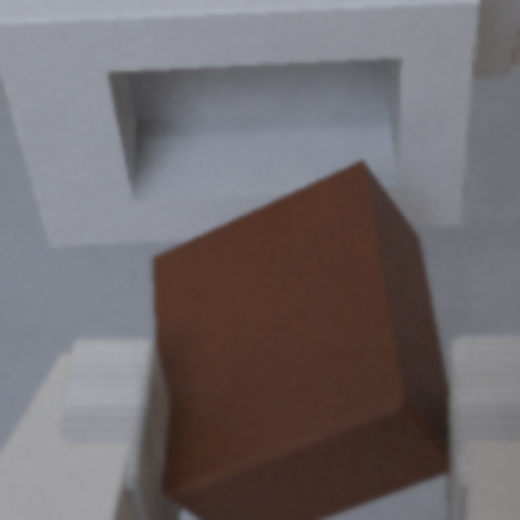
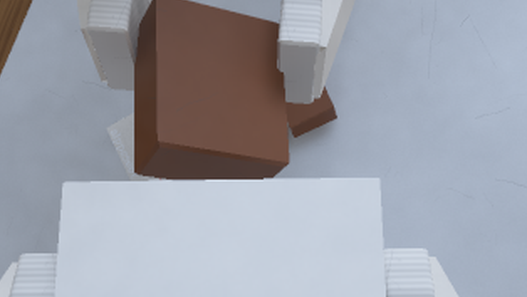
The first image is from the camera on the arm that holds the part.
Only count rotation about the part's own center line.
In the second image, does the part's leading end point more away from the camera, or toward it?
toward
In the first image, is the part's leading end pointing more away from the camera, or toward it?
away
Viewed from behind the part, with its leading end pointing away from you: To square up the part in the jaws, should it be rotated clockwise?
yes
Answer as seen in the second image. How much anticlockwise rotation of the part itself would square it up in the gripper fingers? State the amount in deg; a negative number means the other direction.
+26
